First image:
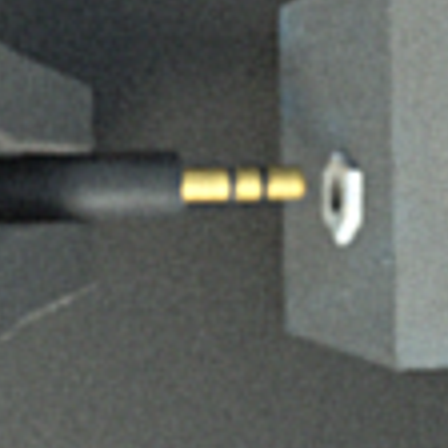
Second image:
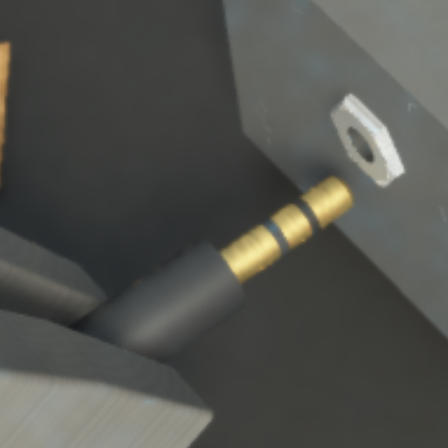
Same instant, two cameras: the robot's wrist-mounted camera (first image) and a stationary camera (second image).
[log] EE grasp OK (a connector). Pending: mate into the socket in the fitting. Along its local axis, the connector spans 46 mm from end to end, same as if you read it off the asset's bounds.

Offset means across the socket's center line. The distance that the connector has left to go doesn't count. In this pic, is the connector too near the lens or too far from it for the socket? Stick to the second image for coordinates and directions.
Too far

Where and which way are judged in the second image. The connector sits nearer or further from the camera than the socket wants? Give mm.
Further, 6.9 mm.

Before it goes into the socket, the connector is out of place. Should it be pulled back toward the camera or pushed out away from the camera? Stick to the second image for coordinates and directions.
Pulled back

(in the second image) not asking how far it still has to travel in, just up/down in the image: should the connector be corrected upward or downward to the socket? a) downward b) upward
b

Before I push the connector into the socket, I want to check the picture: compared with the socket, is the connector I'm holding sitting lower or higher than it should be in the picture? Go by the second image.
lower

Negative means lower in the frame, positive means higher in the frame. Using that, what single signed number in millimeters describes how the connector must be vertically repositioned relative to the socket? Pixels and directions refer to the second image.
+2.5 mm
